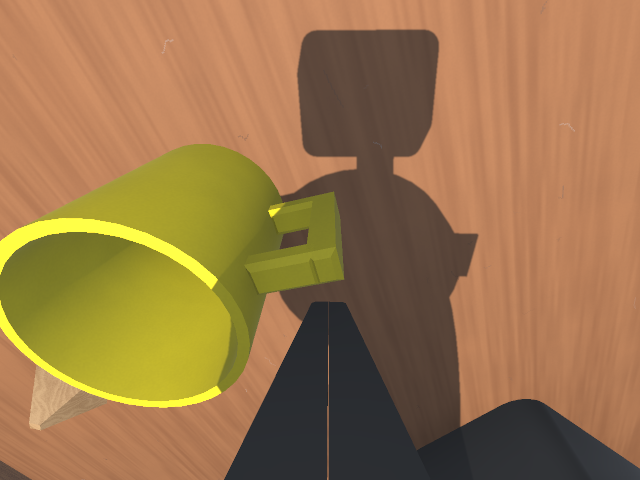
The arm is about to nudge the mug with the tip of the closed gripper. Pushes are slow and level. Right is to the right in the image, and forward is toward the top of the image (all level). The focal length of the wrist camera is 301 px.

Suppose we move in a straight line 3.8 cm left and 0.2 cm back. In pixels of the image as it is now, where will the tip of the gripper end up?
(201, 309)

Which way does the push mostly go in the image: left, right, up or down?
left

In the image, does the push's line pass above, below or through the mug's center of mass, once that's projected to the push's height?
Through it

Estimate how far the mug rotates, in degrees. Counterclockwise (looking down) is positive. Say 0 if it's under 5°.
0

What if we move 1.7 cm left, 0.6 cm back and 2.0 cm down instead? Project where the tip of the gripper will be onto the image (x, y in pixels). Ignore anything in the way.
(280, 279)

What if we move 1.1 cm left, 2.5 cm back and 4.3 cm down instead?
(303, 283)

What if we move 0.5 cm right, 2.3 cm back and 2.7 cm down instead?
(341, 304)

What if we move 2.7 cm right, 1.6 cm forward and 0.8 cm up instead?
(442, 279)

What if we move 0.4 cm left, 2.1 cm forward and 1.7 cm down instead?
(317, 215)

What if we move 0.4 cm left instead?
(313, 306)

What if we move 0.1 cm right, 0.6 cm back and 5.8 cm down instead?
(332, 231)
